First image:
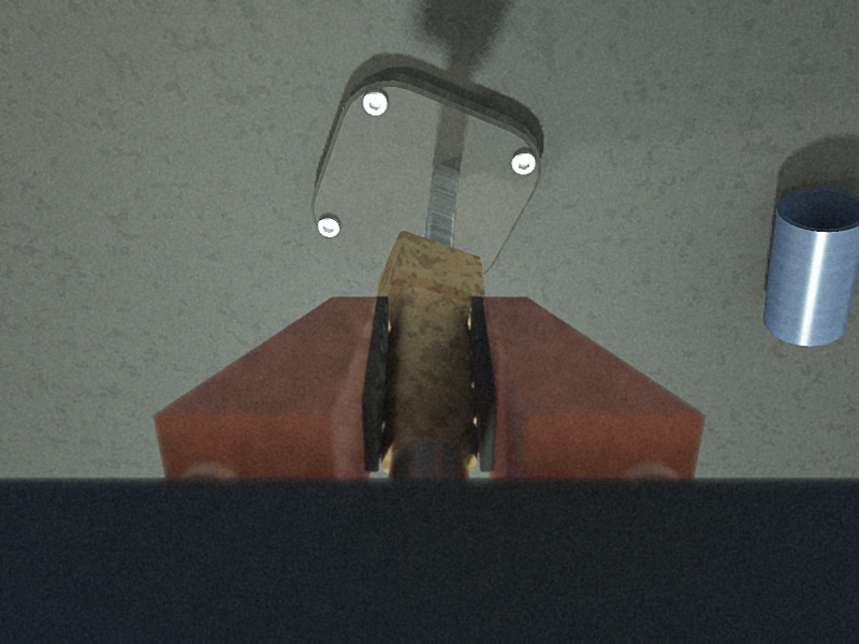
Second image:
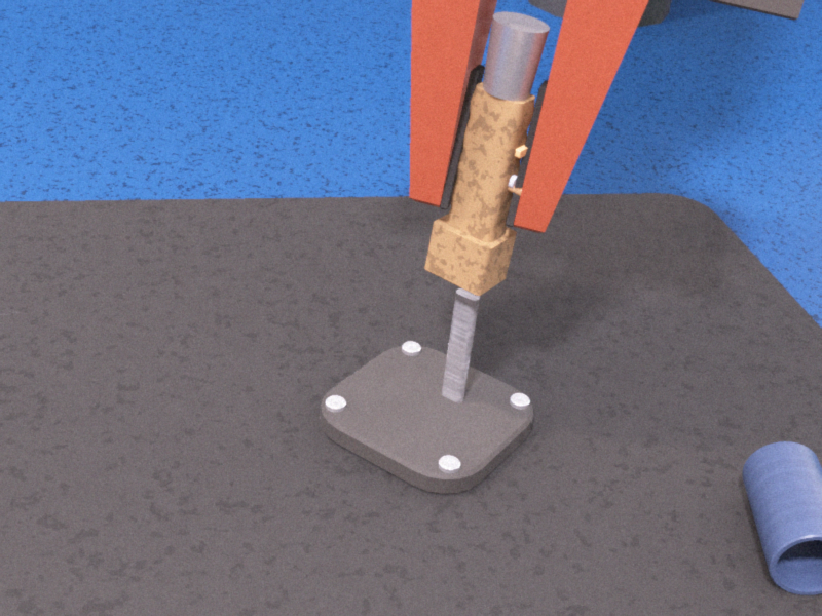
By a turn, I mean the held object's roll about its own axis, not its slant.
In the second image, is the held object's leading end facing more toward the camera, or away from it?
Away
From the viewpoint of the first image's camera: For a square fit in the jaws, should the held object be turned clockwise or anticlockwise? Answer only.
Anticlockwise
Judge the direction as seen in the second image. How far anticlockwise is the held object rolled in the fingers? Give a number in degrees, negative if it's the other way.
-22
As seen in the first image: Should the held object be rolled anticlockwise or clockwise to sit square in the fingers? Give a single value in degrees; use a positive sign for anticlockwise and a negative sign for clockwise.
+22
